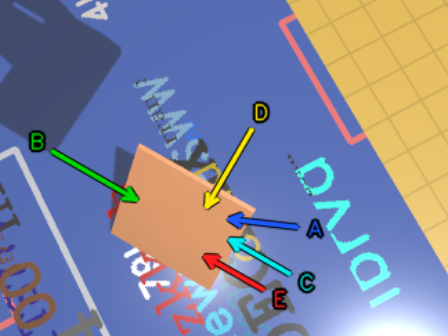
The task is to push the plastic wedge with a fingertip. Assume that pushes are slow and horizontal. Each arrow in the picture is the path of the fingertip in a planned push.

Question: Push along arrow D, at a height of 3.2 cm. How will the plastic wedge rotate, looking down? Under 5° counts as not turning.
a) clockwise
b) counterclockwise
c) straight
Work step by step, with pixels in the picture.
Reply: The push goes from (251, 129) to (207, 206).
In the picture, it goes mostly down.
The center of mass is at (184, 213). Projected to the push's height, it's at (182, 208).
The push's line passes right of the center of mass.
Pushing down, right of the center of mass, turns it clockwise.
Answer: a
